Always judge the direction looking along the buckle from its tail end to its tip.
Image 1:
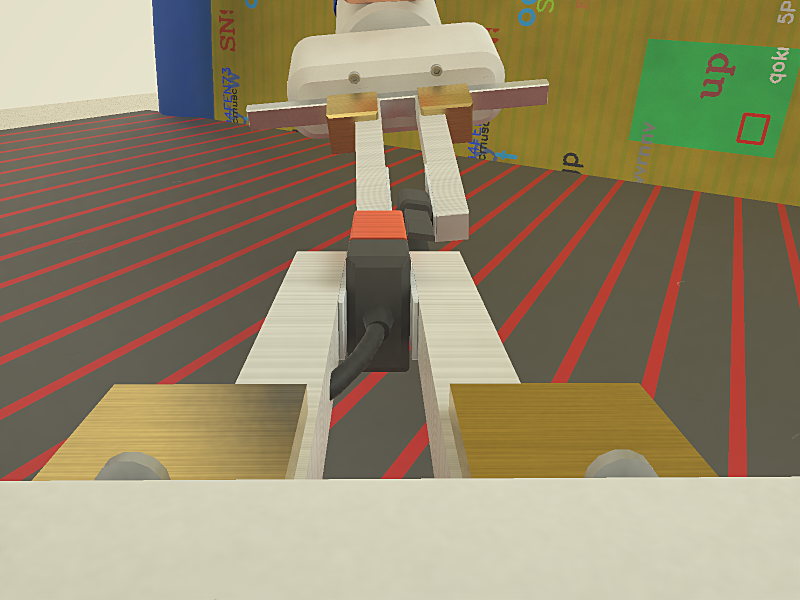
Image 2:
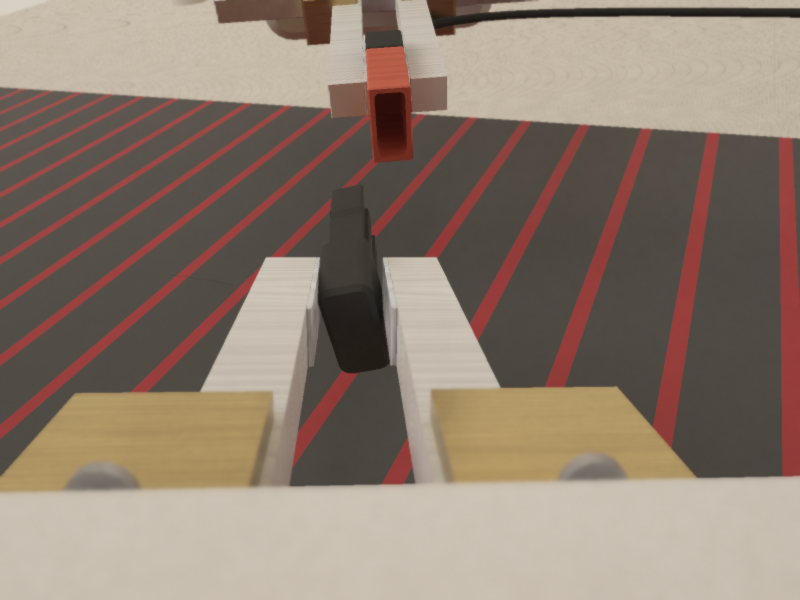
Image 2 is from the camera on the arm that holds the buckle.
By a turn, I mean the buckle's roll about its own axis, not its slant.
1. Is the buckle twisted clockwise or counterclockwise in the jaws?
counterclockwise
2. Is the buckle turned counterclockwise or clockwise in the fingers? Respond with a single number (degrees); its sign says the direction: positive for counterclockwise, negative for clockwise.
13
